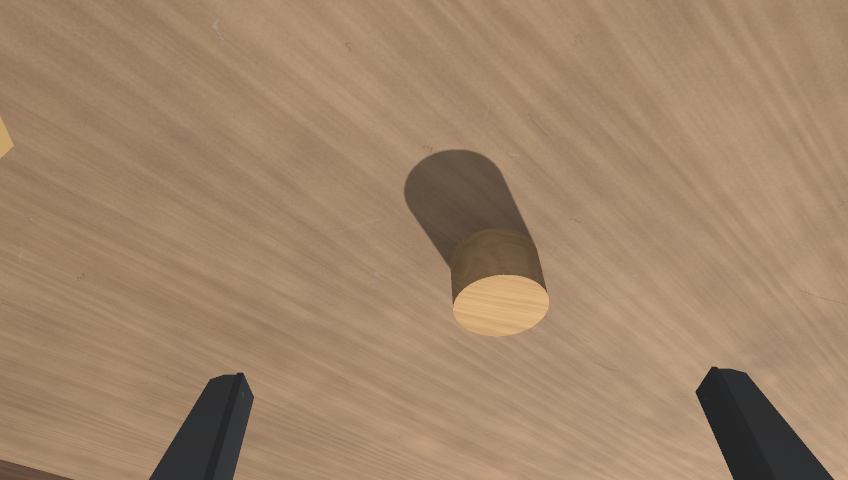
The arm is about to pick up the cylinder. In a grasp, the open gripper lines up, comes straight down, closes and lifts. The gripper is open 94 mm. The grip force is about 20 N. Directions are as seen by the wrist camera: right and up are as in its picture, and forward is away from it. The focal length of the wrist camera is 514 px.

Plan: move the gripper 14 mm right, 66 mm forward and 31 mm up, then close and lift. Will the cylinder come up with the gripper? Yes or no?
No

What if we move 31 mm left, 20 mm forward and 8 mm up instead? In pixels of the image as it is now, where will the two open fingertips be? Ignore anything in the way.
(152, 330) and (534, 325)

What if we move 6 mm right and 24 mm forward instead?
(304, 357) and (673, 352)
